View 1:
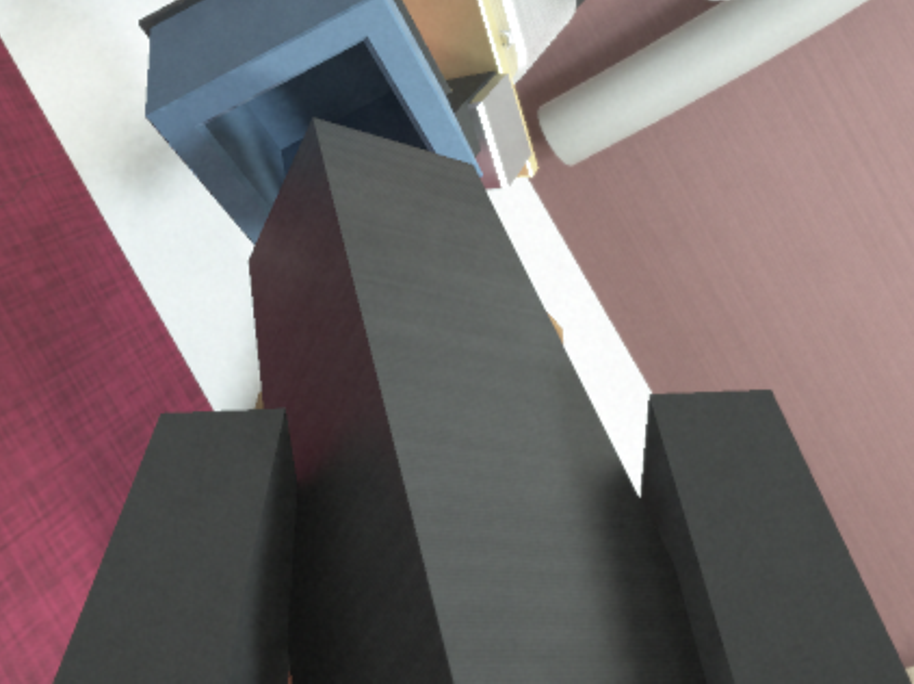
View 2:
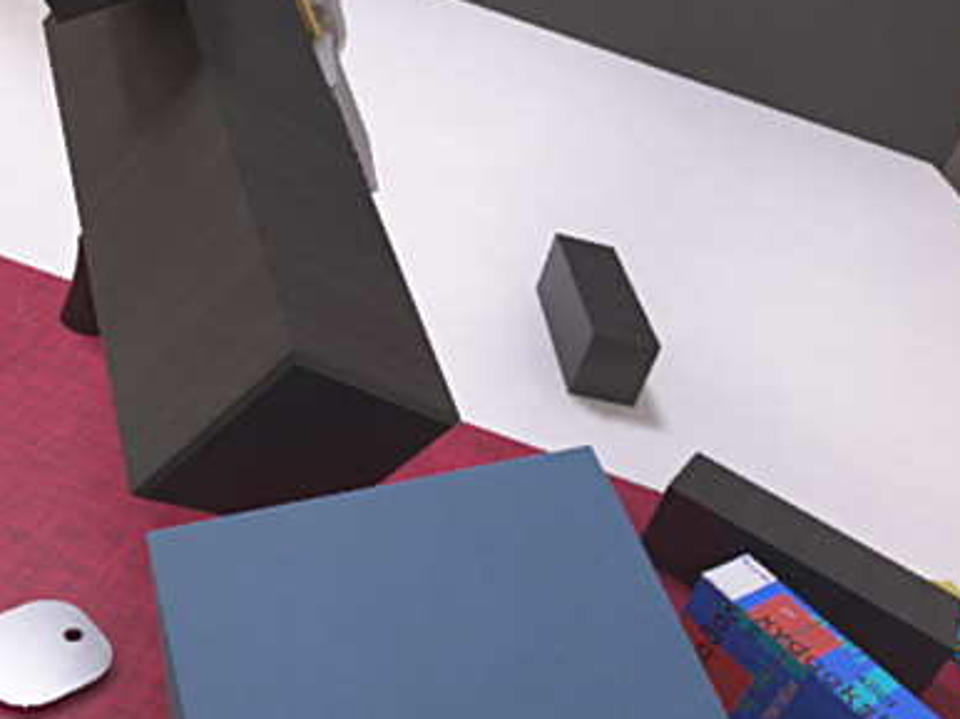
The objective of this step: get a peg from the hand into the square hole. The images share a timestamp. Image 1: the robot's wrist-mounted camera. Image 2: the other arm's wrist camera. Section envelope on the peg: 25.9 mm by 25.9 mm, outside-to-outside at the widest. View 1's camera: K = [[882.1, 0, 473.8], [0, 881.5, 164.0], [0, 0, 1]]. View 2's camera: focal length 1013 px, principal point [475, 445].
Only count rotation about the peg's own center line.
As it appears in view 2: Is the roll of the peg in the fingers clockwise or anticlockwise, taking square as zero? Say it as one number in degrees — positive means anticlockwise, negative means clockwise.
29

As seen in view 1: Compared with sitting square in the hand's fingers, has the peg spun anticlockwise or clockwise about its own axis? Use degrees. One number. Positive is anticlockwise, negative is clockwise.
-29

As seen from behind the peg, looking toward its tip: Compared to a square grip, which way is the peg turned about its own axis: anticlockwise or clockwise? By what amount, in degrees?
Clockwise, 29°
